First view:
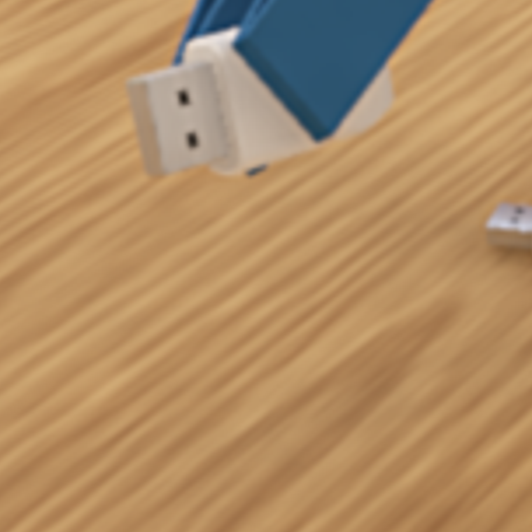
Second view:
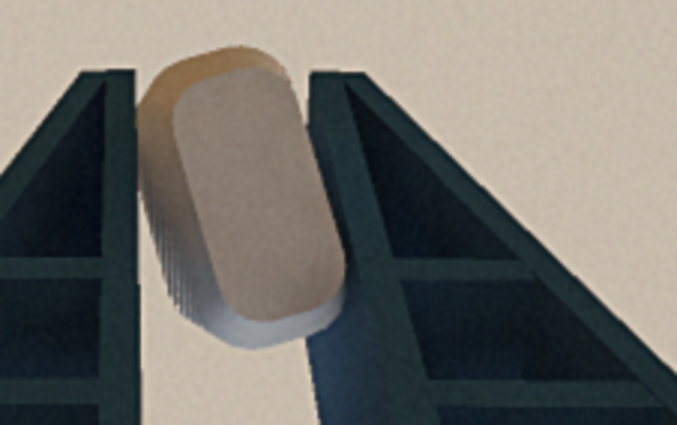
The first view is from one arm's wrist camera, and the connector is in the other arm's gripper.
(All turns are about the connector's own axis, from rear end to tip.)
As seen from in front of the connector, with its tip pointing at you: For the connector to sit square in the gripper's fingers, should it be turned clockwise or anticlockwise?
anticlockwise
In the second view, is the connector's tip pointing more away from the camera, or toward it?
away
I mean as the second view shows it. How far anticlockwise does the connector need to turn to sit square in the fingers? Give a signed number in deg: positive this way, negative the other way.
-17
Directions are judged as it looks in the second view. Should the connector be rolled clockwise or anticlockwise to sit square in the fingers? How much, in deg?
clockwise, 17 degrees
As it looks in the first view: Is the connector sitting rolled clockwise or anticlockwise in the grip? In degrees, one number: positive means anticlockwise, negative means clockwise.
-17
